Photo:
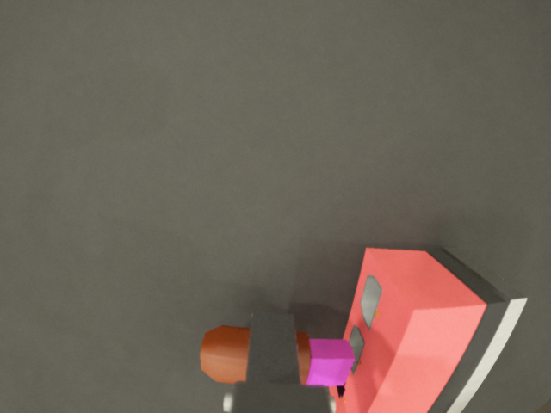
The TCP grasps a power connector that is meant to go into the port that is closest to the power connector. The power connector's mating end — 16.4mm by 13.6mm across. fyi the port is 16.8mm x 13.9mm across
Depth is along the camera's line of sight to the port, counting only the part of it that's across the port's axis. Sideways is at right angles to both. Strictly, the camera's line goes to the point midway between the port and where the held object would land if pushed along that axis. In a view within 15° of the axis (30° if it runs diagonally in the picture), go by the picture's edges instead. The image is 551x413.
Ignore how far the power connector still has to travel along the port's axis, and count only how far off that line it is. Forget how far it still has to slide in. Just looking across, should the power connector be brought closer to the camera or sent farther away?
farther away

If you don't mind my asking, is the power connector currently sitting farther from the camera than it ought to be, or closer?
closer

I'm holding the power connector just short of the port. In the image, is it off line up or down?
down

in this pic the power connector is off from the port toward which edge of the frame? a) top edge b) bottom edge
b
